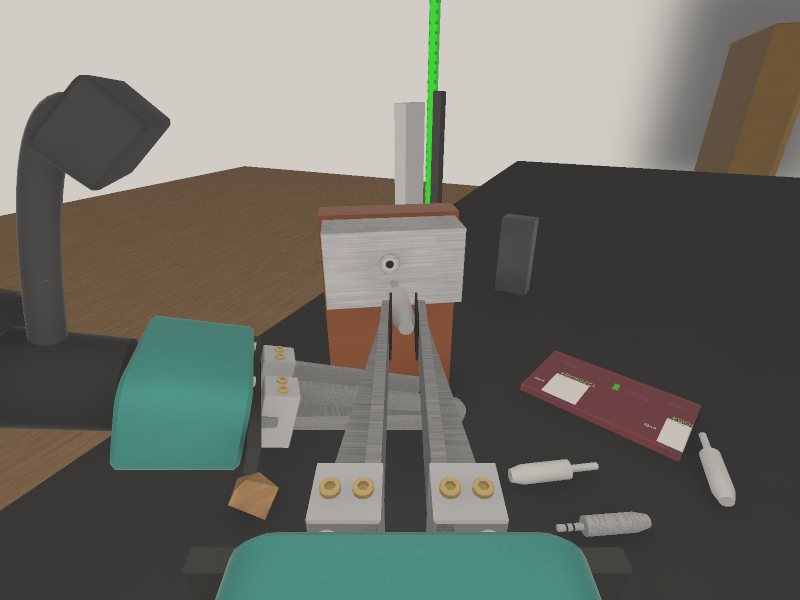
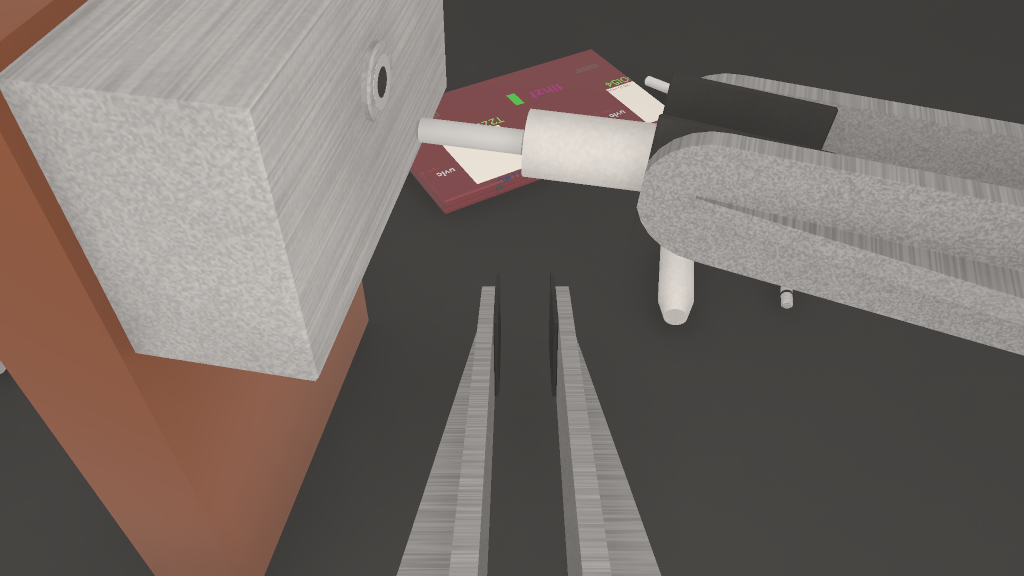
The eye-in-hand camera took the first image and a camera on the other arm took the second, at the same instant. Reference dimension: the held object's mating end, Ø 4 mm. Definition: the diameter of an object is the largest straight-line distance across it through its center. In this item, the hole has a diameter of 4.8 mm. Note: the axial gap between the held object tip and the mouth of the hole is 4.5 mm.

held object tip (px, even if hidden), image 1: (393, 282)
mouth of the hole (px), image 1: (389, 264)
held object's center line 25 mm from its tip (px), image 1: (399, 301)
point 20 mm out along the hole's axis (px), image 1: (393, 278)
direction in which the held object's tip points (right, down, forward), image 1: [-0.12, -0.44, 0.89]
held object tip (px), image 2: (417, 129)
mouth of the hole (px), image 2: (382, 82)
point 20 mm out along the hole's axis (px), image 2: (510, 97)
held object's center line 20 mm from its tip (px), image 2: (539, 144)
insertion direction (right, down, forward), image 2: [-0.99, -0.14, 0.10]
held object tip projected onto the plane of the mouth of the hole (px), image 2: (390, 126)
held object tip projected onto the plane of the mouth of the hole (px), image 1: (392, 279)
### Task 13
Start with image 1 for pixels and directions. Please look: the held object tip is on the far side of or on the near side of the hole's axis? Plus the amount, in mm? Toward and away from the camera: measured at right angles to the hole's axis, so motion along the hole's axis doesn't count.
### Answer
9.2 mm to the far side
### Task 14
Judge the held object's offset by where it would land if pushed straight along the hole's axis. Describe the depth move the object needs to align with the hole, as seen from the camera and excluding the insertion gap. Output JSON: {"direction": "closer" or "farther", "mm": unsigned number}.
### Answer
{"direction": "closer", "mm": 9.2}
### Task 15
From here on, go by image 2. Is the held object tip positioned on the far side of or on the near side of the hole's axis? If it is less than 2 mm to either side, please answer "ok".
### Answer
far side
